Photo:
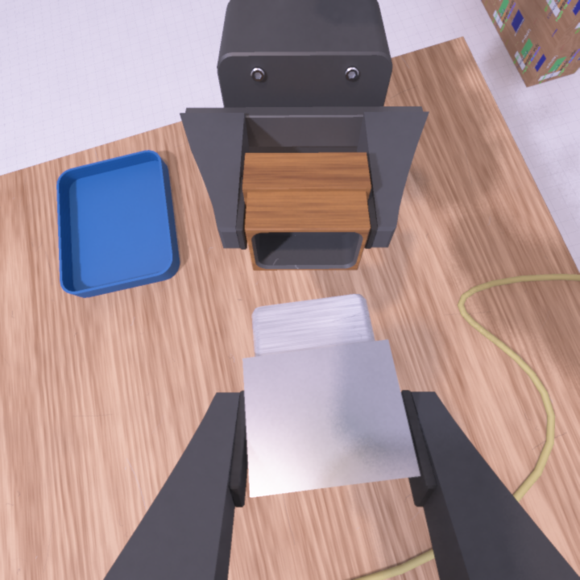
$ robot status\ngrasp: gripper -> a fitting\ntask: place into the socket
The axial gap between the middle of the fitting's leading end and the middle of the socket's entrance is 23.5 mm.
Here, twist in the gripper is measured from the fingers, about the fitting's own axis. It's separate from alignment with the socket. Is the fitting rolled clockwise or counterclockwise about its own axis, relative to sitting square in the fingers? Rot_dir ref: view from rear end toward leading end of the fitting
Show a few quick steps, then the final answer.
Across its leading end, its midline runs from (257, 318) to (360, 304)
Square in the fingers, that would run from (257, 317) to (359, 306)
So it's rolled about 4° counterclockwise
Answer: Counterclockwise

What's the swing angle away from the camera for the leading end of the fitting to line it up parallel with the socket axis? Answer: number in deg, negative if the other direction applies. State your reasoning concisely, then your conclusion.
If it were straight, the fitting would be seen about 66° from end-on
It's seen about 69° from end-on
Its rear end leans 69 - 66 = 3° farther from the camera, so its leading end points closer to the camera
Answer: 3

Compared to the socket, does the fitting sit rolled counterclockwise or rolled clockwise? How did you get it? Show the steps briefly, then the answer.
Across its leading end, its midline runs from (257, 318) to (360, 304)
Matched to the socket, that would run from (257, 317) to (359, 306)
So it's rolled about 4° counterclockwise
Answer: Counterclockwise

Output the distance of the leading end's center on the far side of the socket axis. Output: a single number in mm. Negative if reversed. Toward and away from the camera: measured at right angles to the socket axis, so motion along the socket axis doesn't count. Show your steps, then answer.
Leading end at (308, 311), socket at (306, 251)
Gap along the axis ≈ 23.5 mm
Pushed straight in, it lands at (307, 245)
Its miss has a component of 6.2 px closer to the camera
Scale that way ≈ 1.71 px/mm
Offset = 6.2 / 1.71 = 3.6 mm
Answer: -3.6
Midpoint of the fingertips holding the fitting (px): (324, 401)
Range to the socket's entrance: 12.1 cm
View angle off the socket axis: 56 deg
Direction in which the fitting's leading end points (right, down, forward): [-0.11, -0.90, 0.42]
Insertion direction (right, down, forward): [0.00, -0.88, 0.47]
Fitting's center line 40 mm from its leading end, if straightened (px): (312, 462)
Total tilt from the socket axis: 7 deg
